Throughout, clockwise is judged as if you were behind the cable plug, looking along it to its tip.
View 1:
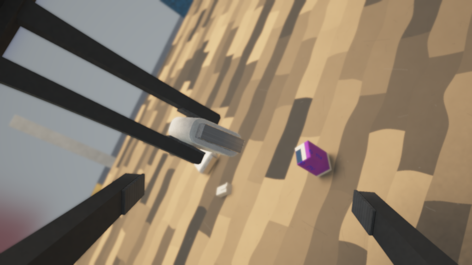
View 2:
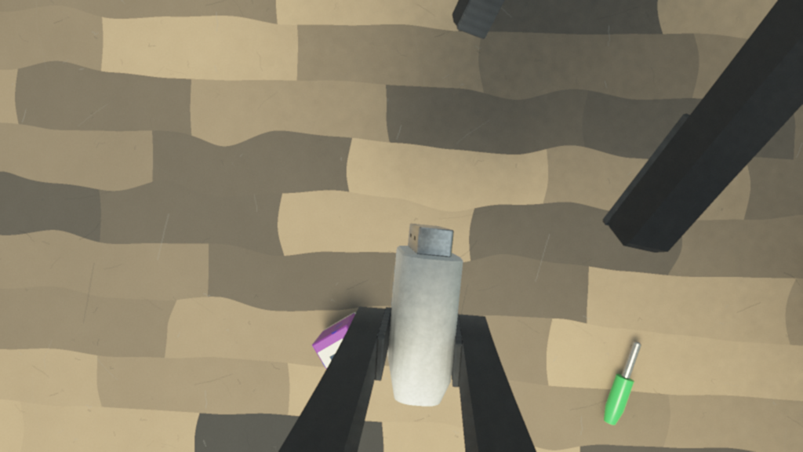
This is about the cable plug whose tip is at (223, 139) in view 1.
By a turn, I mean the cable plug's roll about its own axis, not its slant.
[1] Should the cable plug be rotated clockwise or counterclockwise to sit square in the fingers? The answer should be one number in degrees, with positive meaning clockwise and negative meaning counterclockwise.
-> -6
